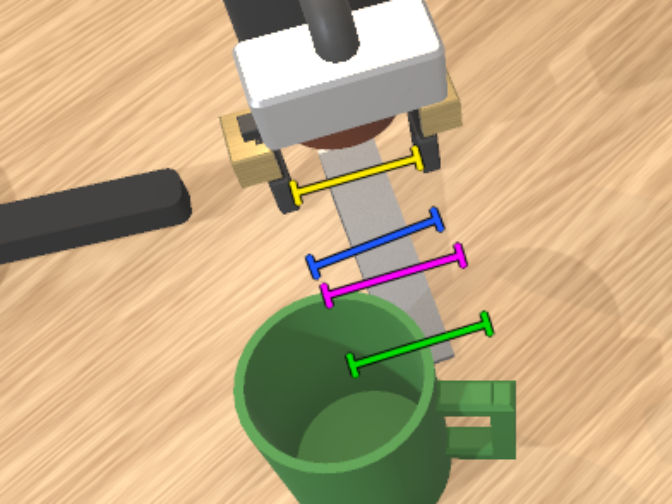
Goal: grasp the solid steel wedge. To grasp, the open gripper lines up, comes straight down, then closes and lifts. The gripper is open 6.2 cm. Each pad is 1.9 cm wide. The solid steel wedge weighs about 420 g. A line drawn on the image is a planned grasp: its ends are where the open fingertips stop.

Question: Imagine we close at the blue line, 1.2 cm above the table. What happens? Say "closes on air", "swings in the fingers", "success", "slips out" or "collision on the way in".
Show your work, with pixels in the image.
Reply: Open fingertips: [313, 266] and [437, 219]
Way in: clear.
The fingers overlap it by 1.5 cm from their tips.
Width at the pads: 2.6 cm
Once gripped, the pads press on it head-on.
Weight: about 420 g
Center of mass: [377, 235], 0.3 cm horizontally from the middle of where it's gripped
The pads can hold that.
Answer: success
